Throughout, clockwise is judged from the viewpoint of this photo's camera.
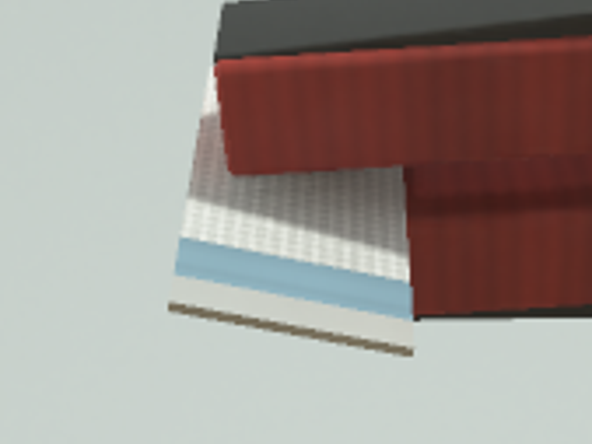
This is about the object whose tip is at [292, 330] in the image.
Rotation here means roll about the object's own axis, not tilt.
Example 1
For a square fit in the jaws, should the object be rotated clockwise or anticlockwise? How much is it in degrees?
16.1 degrees anticlockwise

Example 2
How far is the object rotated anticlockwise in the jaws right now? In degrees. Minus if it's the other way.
-16.1
